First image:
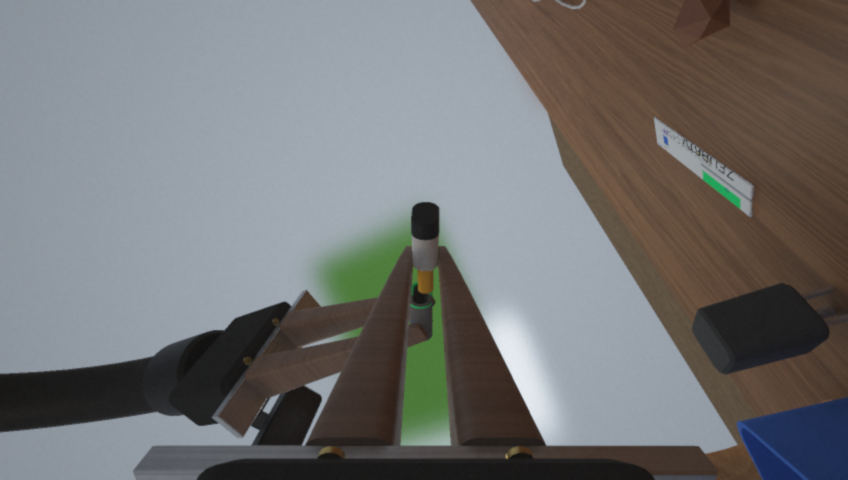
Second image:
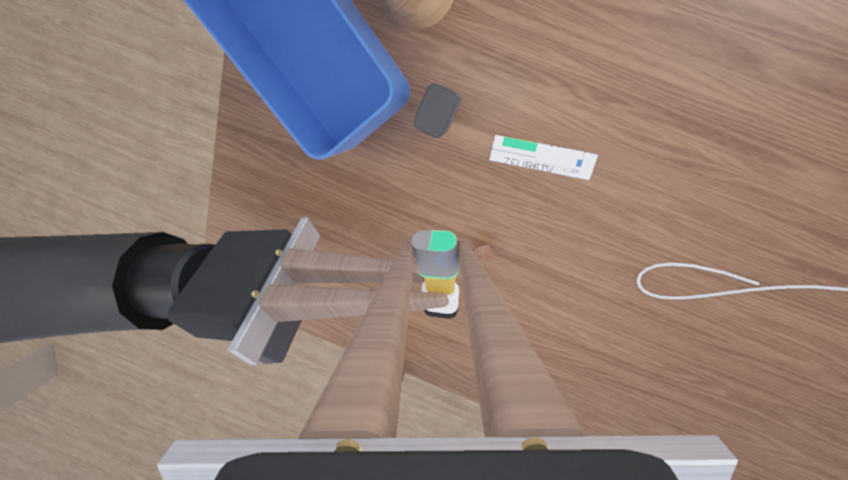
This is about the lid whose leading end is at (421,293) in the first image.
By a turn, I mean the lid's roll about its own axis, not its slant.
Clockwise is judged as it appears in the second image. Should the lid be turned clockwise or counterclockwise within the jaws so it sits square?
Counterclockwise
